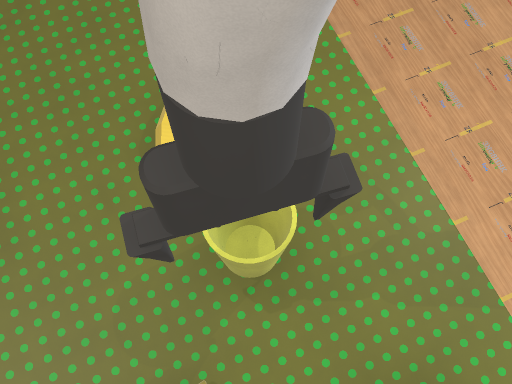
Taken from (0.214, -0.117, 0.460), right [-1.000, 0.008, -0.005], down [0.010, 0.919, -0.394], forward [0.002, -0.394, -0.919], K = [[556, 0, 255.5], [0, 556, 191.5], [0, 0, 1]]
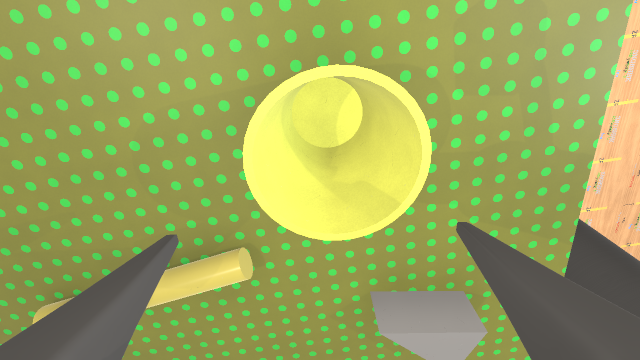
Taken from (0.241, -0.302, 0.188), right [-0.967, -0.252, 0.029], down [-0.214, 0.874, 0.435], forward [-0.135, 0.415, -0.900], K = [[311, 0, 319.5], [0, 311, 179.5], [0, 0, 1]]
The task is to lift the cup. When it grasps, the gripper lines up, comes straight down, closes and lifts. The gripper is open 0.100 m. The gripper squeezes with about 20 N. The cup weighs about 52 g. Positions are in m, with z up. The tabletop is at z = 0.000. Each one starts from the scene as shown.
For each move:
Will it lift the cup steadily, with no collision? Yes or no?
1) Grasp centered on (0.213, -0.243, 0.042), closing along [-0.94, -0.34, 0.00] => Yes
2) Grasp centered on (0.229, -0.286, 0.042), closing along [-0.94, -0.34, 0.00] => No
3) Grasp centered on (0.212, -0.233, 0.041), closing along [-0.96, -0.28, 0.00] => No
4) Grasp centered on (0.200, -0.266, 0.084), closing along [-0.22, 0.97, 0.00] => No
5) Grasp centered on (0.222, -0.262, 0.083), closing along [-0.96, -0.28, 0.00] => No
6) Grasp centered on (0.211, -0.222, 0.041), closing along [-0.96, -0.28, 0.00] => No
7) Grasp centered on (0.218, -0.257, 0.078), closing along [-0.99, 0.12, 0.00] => Yes
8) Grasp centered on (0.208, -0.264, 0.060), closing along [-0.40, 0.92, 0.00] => Yes
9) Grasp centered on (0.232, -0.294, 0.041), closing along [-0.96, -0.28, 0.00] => No
